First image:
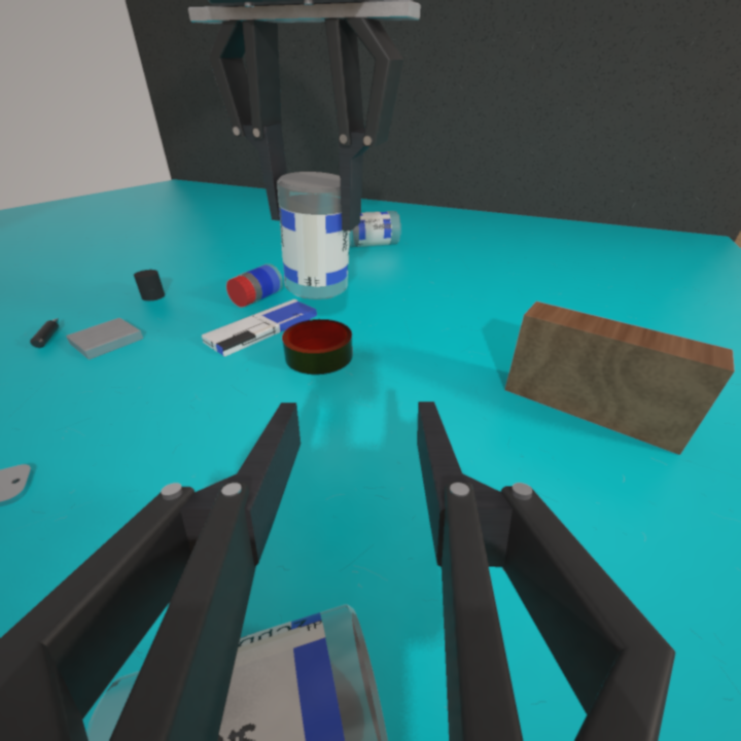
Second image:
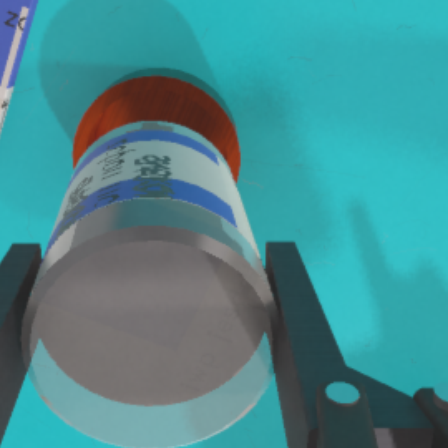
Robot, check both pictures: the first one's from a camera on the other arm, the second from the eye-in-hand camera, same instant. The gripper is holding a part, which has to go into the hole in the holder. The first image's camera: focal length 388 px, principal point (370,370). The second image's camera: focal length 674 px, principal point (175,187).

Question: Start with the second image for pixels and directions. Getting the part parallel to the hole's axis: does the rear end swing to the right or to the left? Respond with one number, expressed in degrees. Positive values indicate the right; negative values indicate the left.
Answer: -5
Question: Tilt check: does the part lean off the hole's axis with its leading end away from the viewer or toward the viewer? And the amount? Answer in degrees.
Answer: 1 degree toward
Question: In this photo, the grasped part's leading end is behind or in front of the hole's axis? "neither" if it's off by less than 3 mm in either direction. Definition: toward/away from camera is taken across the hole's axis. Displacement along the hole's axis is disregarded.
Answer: neither
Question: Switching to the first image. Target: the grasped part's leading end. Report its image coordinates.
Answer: (316,285)
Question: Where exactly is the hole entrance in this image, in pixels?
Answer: (317,334)
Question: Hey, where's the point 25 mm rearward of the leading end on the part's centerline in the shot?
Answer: (315,255)
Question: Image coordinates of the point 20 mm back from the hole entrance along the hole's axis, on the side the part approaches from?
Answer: (315,313)
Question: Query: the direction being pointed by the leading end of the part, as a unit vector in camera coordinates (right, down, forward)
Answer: [-0.07, 0.78, 0.62]
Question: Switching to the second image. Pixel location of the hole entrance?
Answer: (155,160)
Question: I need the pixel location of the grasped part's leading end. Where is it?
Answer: (152,200)
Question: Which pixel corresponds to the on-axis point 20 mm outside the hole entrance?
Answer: (150,176)
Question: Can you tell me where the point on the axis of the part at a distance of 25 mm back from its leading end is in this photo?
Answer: (152,235)
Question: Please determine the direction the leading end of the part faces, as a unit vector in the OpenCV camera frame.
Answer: [-0.03, -0.34, 0.94]
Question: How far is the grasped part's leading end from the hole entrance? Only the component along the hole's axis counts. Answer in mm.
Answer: 44.6 mm
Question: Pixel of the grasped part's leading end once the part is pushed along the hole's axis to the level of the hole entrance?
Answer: (163,160)
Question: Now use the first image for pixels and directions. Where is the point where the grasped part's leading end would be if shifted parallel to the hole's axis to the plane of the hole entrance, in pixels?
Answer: (320,335)
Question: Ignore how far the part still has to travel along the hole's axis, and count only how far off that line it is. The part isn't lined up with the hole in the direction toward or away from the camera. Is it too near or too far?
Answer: Too near
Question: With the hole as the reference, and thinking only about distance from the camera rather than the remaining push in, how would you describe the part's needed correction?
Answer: Further from the camera
